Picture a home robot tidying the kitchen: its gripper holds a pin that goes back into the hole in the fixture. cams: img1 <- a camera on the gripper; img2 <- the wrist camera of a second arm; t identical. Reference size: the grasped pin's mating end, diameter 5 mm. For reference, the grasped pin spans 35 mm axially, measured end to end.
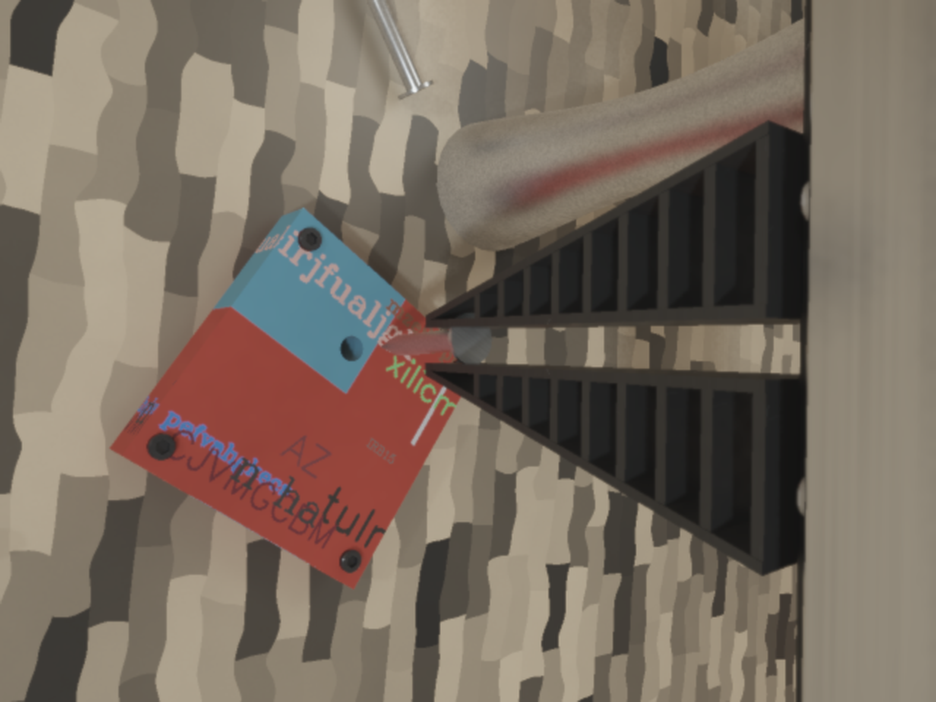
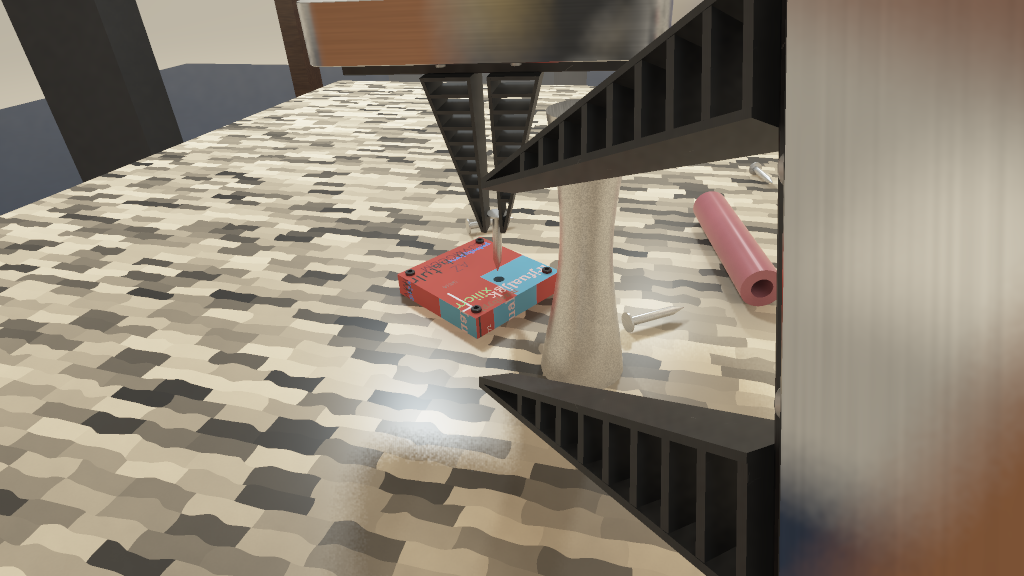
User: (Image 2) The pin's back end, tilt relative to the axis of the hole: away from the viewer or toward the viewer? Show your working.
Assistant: If it were straight, the pin would be seen about 61° from end-on
It's seen about 59° from end-on
Its back end leans 61 - 59 = 2° toward the viewer, so its tip points away from the viewer
Answer: toward
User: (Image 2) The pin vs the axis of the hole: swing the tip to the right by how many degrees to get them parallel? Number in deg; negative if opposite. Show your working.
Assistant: Tip at (497, 270)
30 mm back along its center line: (497, 222)
If it were straight, that would be at (494, 221)
The difference has a component of 2.1 px to the right
At about 1.87 px/mm, that's 2.1 / 1.87 = 1.1 mm
Its back end leans asin(1.1 / 30) = 2° that way, so its tip points to the left
Answer: +2
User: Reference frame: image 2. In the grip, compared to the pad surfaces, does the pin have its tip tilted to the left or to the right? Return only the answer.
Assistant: left
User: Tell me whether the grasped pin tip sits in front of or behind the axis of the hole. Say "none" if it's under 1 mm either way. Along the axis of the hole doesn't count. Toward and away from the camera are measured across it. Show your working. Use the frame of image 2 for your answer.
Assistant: Image 2: tip at (497, 270), hole at (498, 279)
Image 1: tip at (382, 346), hole at (351, 348)
Let g be the gap along the axis, d the offset away from image 2's camera, and s the offset to the right in image 2
s ≈ -0.4 mm
In image 2 it looks 4.9 mm out along the axis: 0.86 g + 0.5 d = 4.9
In image 1 it looks 7.5 mm out along the axis: 0.47 g - 0.86 d - 0.18 s = 7.5
Solving: g = 8.1 mm, d = -4.2 mm
Answer: in front
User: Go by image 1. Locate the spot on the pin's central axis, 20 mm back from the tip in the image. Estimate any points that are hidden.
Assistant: (429, 342)
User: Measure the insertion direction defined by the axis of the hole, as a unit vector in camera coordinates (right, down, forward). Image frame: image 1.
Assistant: [-0.60, 0.00, 0.80]
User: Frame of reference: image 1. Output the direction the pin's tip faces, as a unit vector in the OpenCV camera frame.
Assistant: [-0.62, 0.04, 0.78]
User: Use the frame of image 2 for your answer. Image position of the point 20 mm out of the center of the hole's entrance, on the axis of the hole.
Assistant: (497, 248)
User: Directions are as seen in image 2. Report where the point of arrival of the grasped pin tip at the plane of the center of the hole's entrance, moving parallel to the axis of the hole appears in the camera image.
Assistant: (498, 282)
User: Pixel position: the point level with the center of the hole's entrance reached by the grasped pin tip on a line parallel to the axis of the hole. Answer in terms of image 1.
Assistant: (366, 347)
